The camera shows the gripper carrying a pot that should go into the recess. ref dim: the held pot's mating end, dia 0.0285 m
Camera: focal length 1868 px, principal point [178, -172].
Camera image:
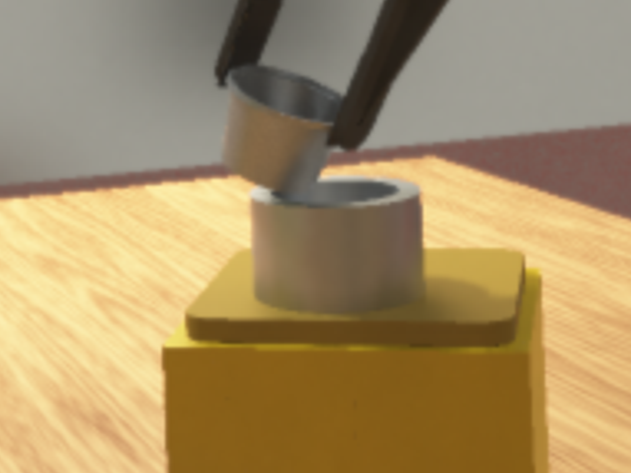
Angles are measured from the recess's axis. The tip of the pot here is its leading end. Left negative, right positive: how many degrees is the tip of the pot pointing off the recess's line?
-19°
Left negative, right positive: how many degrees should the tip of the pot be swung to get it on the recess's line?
19°
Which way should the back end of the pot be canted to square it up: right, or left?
It should be canted left.
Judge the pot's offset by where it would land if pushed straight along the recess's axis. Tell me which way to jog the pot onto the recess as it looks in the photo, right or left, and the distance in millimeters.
Right, 19 millimeters
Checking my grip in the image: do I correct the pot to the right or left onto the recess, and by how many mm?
Right, 19 mm
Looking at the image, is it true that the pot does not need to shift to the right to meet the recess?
No
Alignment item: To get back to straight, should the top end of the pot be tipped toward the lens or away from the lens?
The top end should be tipped 12° away from the lens.
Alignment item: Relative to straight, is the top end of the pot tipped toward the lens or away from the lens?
The top end is tipped 12° toward the lens.
